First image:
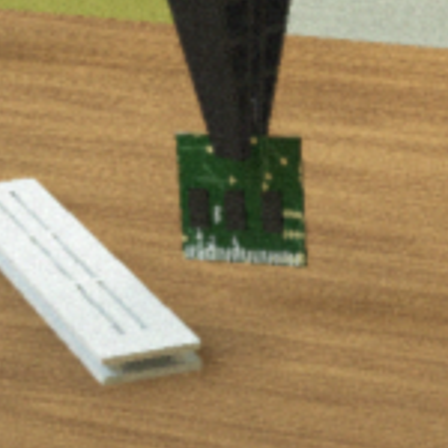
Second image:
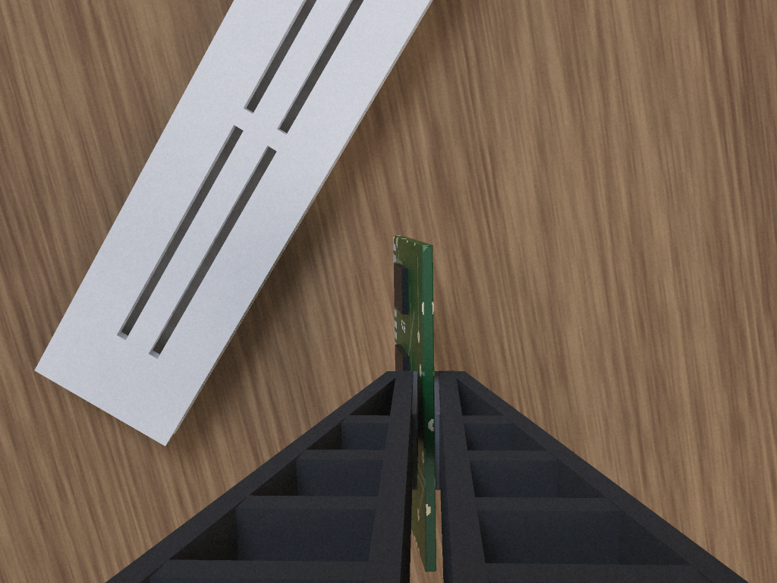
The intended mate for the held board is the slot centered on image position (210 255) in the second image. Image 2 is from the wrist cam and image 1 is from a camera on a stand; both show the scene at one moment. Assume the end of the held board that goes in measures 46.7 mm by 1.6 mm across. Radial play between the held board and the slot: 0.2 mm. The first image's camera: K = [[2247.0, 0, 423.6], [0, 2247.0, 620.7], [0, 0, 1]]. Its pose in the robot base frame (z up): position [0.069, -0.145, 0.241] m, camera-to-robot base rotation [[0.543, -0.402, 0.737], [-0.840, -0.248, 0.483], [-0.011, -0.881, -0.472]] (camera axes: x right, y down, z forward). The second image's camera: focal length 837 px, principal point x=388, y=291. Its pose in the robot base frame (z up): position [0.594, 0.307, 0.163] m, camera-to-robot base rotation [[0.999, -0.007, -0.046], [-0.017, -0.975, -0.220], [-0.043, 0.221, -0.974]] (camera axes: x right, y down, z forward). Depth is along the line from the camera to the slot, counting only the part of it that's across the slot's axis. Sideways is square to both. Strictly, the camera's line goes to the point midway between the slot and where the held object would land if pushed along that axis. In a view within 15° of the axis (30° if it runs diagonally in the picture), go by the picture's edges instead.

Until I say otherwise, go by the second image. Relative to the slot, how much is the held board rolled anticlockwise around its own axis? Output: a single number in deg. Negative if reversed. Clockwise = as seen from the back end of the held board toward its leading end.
32

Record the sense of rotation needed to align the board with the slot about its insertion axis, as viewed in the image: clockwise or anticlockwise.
clockwise

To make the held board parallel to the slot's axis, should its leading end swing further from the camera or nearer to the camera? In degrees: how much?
10° nearer

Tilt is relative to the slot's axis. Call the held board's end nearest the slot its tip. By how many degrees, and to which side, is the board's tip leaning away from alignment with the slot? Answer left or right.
3 degrees, left

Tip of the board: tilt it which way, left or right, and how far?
3° to the right

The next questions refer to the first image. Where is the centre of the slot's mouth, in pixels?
x=122, y=304

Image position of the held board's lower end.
x=244, y=262

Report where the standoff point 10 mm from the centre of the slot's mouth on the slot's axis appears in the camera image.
x=119, y=272

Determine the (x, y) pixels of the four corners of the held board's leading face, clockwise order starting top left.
x=184, y=259, x=187, y=258, x=306, y=266, x=303, y=267

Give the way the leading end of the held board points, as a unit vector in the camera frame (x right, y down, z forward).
[0.03, 0.95, 0.30]

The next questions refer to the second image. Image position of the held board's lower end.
x=399, y=361

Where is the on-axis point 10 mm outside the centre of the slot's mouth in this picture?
x=196, y=265

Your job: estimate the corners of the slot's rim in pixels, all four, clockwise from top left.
x=267, y=145, x=276, y=151, x=157, y=358, x=148, y=353

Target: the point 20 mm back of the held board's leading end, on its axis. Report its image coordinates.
x=412, y=384

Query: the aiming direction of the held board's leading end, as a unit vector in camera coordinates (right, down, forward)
[-0.10, -0.10, 0.99]

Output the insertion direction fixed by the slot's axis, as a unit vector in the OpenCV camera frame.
[0.04, -0.22, 0.97]

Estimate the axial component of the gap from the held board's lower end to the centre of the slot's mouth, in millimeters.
6.0

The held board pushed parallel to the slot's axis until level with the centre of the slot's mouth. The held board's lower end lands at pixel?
x=400, y=352

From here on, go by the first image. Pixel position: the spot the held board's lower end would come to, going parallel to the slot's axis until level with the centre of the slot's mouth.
x=245, y=281

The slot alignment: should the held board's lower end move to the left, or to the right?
Left
